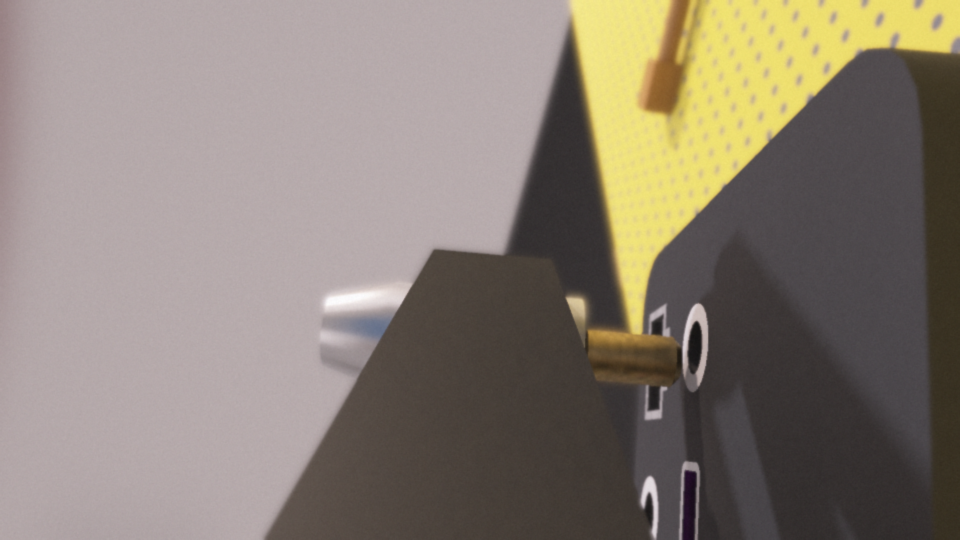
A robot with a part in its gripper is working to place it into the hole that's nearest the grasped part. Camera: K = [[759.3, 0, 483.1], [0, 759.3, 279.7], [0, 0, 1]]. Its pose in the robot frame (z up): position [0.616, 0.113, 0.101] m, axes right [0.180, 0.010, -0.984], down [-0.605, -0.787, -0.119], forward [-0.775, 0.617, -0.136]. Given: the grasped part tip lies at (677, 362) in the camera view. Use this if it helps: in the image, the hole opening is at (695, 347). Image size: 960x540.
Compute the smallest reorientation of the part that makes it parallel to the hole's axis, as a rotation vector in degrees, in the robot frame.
[0, 0, 0]
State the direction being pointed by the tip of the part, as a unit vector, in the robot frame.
[0.13, -0.07, -0.99]
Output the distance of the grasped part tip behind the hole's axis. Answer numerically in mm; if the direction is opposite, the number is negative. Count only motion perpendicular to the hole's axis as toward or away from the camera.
+2.0
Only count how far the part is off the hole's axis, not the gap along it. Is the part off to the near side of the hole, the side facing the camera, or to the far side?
far
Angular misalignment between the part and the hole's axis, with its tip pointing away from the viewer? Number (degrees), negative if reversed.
0
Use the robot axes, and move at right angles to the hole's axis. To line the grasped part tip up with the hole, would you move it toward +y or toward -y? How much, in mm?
+y, 0.4 mm
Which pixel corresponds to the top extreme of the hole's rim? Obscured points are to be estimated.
(696, 320)
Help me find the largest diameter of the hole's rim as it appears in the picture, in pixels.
54 px
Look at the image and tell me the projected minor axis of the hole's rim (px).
15 px
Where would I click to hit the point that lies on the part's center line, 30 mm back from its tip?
(403, 337)
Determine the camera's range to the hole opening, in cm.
8.4 cm
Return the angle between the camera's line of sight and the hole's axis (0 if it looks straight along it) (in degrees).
75°
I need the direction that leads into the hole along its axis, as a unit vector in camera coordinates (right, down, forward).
[1.00, 0.09, -0.01]
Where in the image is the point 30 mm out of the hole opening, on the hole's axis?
(414, 322)
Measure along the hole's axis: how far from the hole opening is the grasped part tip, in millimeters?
1.2 mm
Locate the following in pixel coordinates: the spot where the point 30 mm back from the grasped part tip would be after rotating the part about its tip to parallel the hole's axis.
(403, 337)
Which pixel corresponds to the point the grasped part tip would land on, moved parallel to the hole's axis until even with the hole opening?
(688, 363)
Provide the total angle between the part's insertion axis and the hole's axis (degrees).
0°
